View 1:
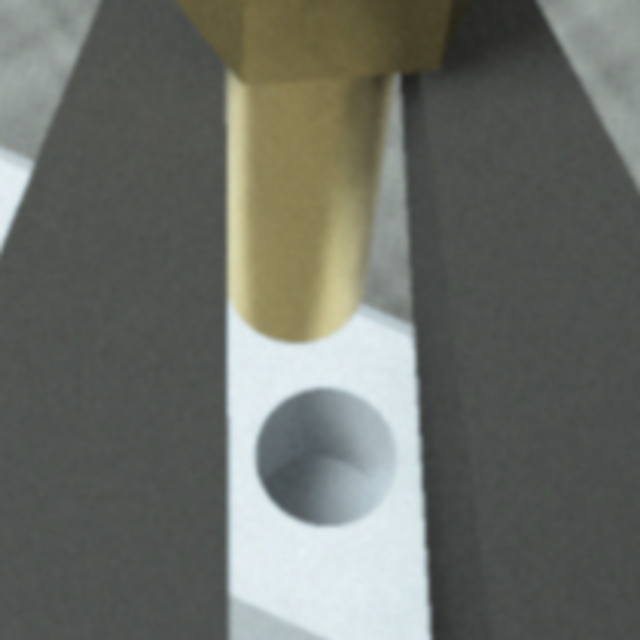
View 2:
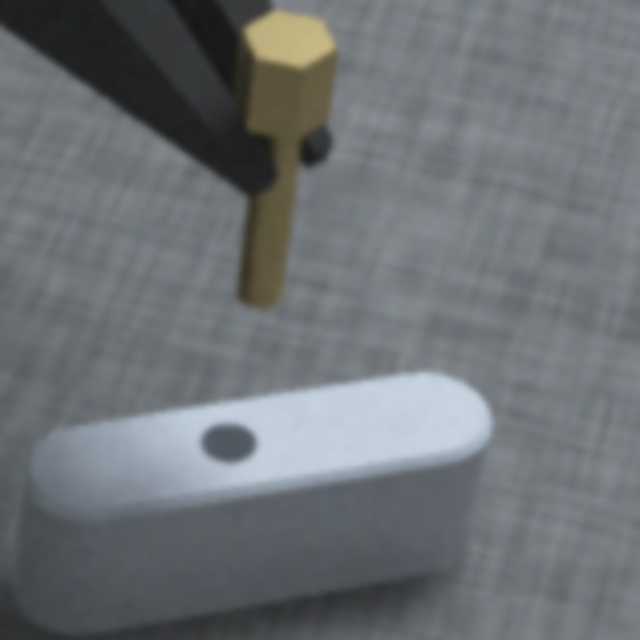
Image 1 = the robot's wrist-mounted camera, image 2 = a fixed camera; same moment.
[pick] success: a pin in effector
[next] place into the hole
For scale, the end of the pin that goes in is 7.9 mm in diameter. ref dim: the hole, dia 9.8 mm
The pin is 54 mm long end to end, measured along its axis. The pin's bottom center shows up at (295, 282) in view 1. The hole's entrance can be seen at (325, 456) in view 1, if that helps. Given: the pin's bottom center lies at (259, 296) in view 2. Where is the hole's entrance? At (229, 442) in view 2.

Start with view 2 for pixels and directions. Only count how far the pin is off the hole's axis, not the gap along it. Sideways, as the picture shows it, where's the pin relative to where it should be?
Too far right

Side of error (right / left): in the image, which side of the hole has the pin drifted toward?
Right

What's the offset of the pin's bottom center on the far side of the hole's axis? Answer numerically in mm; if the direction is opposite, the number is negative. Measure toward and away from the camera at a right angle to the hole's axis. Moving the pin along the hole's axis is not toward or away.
+2.0
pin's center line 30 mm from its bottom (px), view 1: (313, 38)
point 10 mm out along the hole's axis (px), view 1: (331, 408)
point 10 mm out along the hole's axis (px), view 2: (234, 399)
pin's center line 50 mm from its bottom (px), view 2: (287, 59)
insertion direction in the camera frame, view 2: [-0.15, 0.83, 0.53]
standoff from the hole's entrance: 31.4 mm
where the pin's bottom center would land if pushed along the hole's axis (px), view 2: (242, 435)
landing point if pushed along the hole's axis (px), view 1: (282, 453)

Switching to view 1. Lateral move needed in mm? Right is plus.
2.9 mm

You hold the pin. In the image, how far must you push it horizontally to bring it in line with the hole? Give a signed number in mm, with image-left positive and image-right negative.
-2.9 mm
